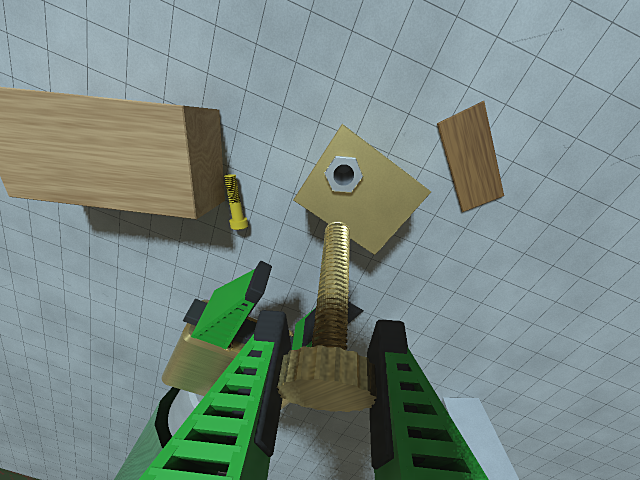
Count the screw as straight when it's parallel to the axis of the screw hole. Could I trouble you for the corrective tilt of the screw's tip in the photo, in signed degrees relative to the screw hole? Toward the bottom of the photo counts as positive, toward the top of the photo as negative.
+20°

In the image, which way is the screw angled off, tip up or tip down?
Tip up

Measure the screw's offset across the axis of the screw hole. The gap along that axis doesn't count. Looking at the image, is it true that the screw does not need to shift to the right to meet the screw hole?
No

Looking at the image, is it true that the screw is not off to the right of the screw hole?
Yes

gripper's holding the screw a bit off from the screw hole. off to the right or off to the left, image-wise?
to the left

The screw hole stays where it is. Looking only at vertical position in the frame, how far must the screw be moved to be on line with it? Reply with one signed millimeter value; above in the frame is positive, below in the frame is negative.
+14.8 mm

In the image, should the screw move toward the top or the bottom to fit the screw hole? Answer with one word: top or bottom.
top

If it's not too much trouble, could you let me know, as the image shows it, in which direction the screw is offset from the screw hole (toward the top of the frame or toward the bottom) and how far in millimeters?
Toward the bottom of the frame, 14.8 mm
